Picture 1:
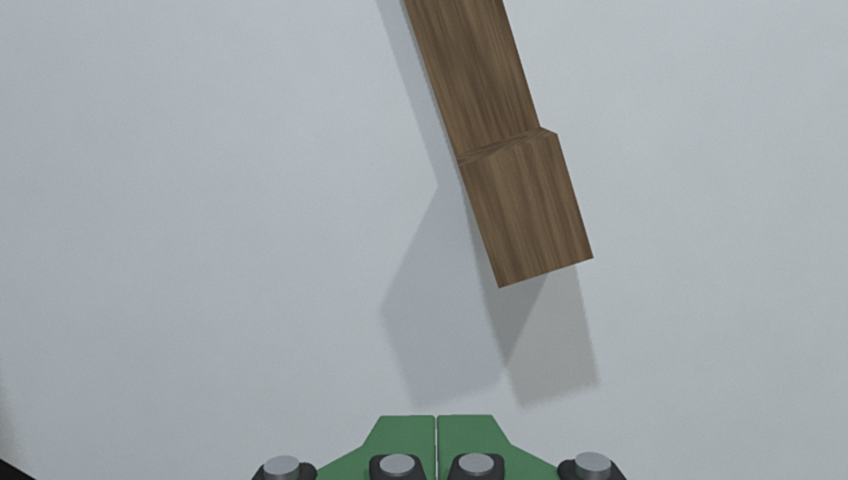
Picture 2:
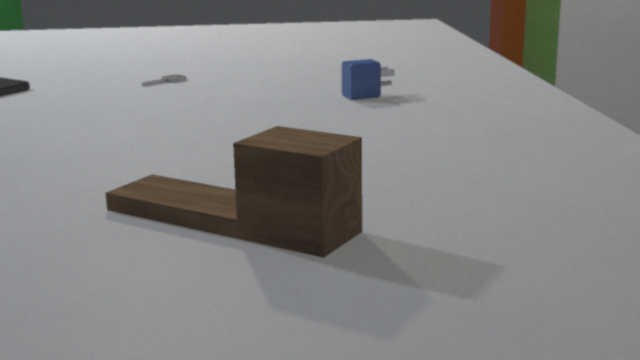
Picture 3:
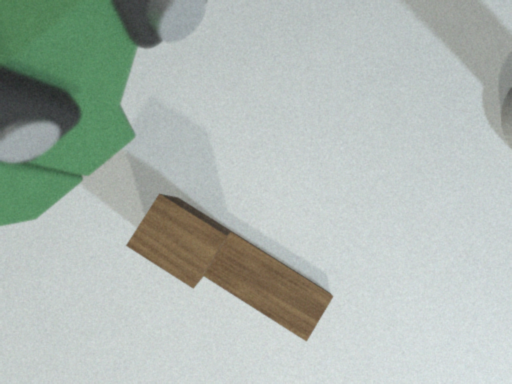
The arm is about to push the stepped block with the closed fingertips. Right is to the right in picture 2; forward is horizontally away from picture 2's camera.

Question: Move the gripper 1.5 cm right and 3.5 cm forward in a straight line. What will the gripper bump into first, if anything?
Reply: Nothing
